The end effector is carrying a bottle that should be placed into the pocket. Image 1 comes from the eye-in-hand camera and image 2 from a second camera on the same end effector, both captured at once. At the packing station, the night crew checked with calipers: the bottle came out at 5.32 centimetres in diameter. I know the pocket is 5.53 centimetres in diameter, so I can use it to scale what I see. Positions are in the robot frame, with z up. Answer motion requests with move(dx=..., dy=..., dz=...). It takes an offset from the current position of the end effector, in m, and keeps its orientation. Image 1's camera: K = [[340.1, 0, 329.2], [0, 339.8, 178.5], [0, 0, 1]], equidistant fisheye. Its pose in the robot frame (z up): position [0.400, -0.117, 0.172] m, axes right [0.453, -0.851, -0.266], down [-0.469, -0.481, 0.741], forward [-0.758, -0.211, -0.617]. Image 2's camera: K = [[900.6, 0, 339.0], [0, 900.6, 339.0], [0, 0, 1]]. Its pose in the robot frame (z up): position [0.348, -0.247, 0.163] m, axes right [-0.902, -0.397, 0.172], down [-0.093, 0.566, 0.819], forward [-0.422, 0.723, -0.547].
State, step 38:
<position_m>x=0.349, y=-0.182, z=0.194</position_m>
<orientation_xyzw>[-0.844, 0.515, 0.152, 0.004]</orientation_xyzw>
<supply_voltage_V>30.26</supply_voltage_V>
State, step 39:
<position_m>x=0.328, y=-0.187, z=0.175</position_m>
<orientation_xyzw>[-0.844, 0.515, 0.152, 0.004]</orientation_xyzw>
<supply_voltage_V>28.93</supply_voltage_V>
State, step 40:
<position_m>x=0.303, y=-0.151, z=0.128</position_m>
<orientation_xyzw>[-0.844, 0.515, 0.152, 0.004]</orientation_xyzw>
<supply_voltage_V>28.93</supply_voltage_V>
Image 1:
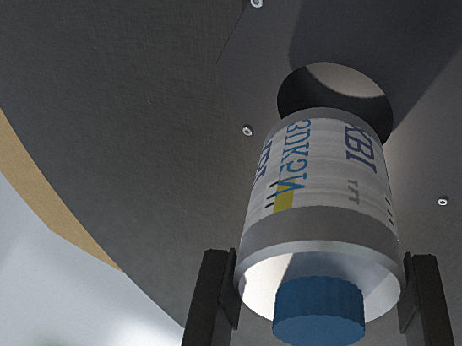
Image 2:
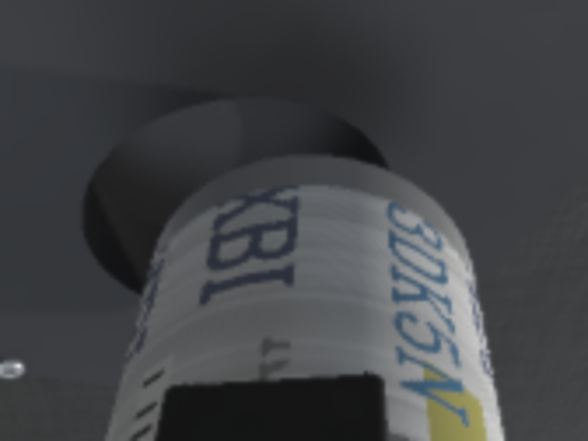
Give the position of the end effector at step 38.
x=0.349, y=-0.182, z=0.194

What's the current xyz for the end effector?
x=0.303, y=-0.151, z=0.128
